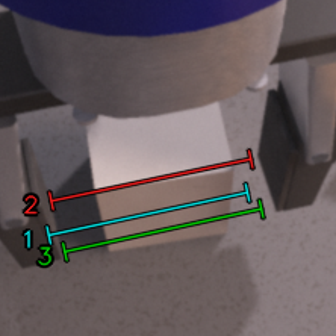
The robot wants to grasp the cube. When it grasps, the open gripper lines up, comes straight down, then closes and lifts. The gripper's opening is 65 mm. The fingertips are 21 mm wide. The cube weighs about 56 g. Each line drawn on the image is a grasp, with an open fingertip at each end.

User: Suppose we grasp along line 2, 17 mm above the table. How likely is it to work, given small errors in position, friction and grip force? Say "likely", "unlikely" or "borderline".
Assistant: likely
